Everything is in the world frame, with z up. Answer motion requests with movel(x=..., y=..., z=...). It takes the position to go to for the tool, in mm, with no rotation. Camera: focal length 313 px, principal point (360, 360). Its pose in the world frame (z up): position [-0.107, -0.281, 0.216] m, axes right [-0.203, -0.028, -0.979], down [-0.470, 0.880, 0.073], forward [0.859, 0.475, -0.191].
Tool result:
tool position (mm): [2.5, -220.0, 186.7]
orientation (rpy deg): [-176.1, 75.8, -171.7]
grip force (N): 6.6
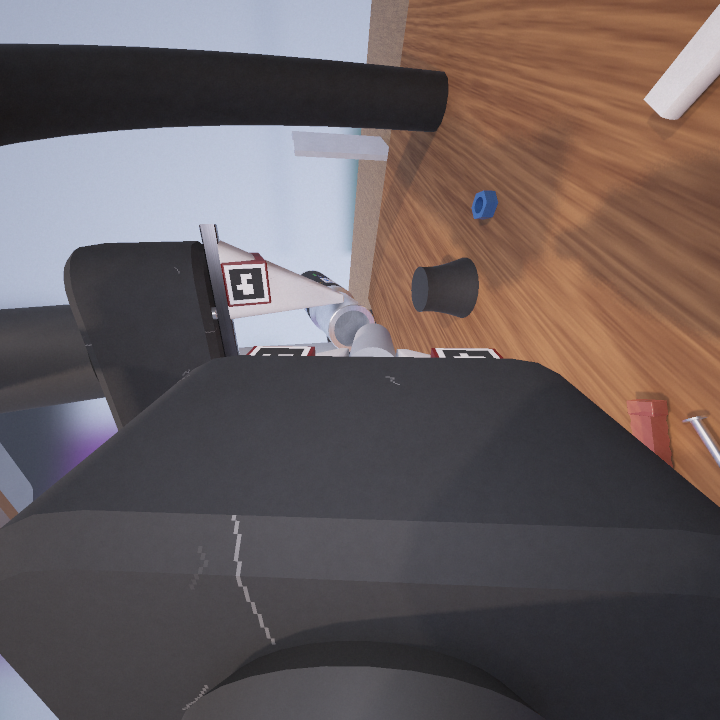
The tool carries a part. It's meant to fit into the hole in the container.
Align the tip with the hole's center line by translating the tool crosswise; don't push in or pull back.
movel(x=2.1, y=-220.3, z=190.6)
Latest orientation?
[-176.1, 75.8, -171.7]
